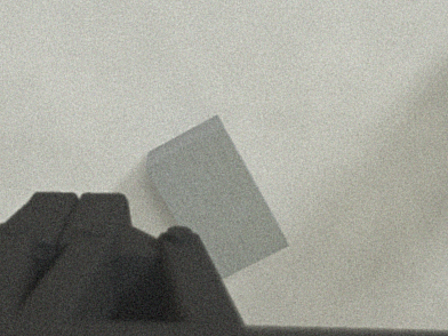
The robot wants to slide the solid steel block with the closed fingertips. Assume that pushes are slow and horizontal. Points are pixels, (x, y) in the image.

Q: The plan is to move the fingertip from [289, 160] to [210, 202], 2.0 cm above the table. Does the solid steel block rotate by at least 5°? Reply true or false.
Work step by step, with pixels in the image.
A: In the image, it goes mostly left.
The center of mass is at [215, 196].
The push's line passes through the center of mass.
Pushing left, through the center of mass, slides it with almost no turn.
Answer: false
